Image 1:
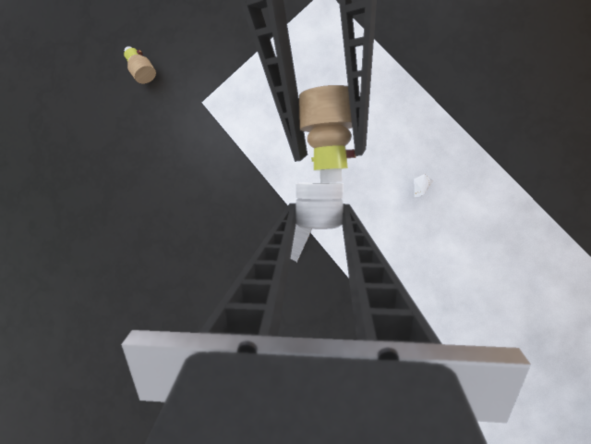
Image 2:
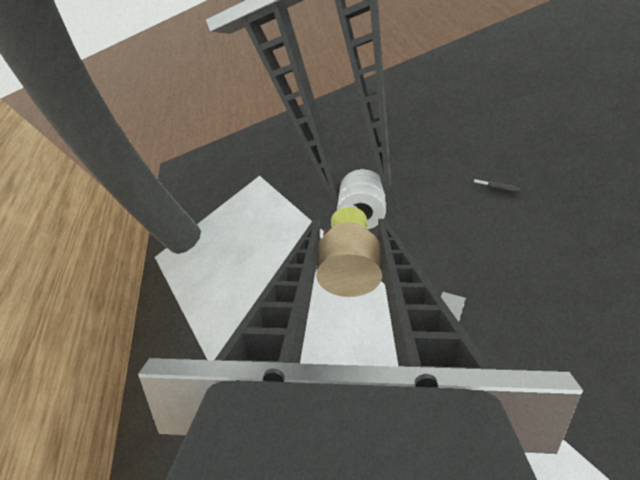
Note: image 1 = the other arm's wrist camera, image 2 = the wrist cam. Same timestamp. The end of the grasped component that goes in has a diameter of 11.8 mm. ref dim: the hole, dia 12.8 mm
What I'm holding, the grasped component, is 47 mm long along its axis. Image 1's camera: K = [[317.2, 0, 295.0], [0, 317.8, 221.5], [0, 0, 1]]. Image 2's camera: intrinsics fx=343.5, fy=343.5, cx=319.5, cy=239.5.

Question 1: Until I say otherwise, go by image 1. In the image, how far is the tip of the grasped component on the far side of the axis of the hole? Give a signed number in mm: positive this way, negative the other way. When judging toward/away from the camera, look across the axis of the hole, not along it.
-2

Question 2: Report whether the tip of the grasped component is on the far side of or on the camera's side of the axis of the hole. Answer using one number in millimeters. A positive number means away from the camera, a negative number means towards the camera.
-2

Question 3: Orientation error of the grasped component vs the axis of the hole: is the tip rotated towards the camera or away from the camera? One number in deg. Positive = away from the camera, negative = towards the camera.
-1

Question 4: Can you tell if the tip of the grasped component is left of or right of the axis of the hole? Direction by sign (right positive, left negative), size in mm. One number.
6

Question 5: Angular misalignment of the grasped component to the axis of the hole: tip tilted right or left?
Right

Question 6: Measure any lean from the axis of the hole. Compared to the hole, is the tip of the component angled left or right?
Right.
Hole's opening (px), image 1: [319, 183]
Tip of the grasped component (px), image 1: [331, 182]
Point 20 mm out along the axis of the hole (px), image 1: [319, 146]
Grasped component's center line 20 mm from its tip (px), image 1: [329, 145]
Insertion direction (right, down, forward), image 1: [0.00, 0.99, 0.14]
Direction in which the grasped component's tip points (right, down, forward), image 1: [0.06, 0.99, 0.12]
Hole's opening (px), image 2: [361, 212]
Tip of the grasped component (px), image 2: [348, 212]
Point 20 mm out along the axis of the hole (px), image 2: [359, 236]
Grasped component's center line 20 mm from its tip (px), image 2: [348, 237]
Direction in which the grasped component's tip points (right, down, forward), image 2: [0.06, -0.68, 0.73]
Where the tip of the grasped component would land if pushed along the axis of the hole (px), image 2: [349, 212]
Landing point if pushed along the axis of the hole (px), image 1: [331, 183]
